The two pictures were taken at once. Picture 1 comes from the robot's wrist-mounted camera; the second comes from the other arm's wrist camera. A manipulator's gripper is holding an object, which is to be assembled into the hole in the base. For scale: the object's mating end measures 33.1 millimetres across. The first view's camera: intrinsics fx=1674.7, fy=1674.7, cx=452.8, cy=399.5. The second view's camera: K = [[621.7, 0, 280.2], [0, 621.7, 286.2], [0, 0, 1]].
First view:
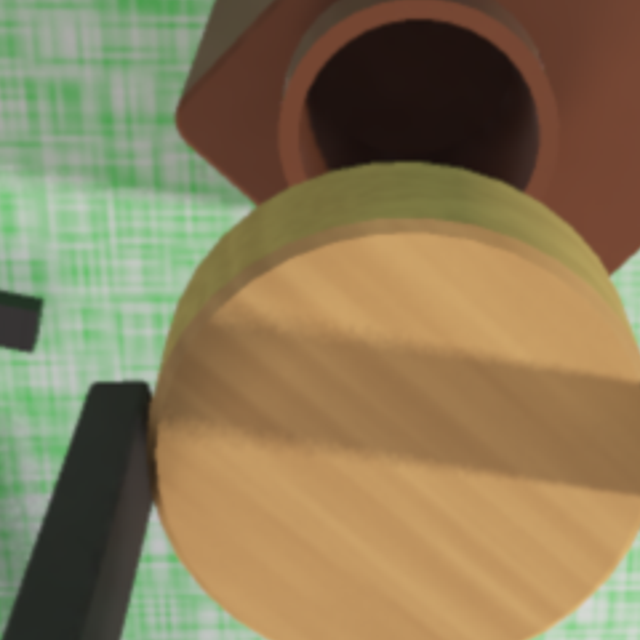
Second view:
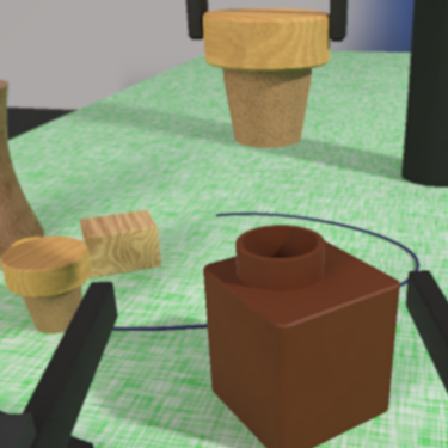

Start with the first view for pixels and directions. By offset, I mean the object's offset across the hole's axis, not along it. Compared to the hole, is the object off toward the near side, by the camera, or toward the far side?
Toward the far side, 1.5 mm.

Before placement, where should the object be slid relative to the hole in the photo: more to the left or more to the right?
It should be slid more to the right.

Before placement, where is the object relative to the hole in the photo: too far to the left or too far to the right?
It's too far to the left.
